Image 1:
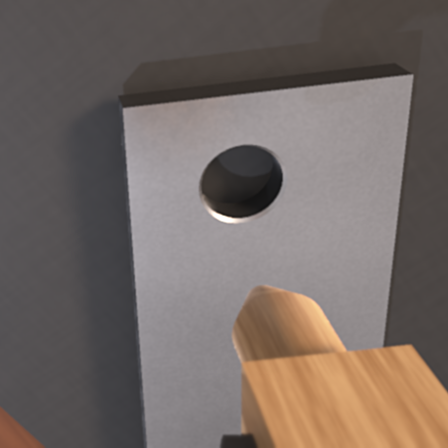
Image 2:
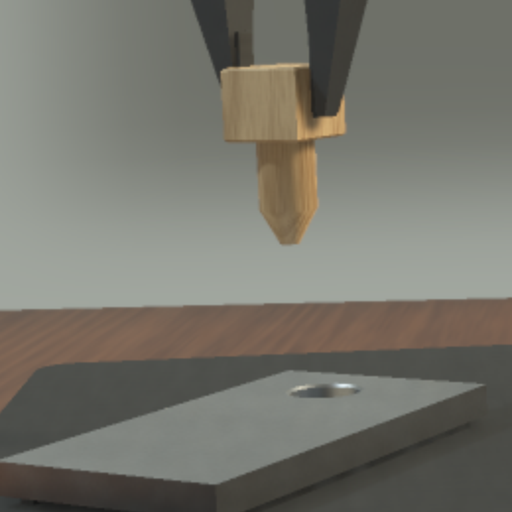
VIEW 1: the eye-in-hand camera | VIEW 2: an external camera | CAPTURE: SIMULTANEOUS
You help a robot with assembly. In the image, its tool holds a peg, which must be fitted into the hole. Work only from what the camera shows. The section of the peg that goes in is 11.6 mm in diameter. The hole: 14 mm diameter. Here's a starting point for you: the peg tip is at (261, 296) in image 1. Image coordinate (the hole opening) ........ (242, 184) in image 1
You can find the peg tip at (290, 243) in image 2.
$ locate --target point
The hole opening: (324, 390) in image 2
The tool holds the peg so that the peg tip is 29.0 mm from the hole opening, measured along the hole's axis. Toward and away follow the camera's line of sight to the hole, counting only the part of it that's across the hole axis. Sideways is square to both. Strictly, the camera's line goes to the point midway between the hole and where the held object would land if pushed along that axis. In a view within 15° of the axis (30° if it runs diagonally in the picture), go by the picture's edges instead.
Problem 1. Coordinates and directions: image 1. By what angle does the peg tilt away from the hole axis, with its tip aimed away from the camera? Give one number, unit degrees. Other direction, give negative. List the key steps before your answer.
Tip at (261, 296)
20 mm back along its center line: (318, 408)
If it were straight, that would be at (318, 408)
The difference has a component of 0.0 px toward the camera
At about 6.84 px/mm, that's 0.0 / 6.84 = 0.0 mm
Its rear end leans asin(0.0 / 20) = 0° that way
So: 0
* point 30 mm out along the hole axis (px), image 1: (307, 289)
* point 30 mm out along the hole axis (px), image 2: (317, 238)
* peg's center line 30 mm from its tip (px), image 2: (283, 90)
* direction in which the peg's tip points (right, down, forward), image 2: [0.04, 1.00, 0.08]
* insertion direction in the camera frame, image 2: [0.04, 1.00, 0.08]
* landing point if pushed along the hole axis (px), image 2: (296, 389)
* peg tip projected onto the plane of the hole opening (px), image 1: (209, 194)
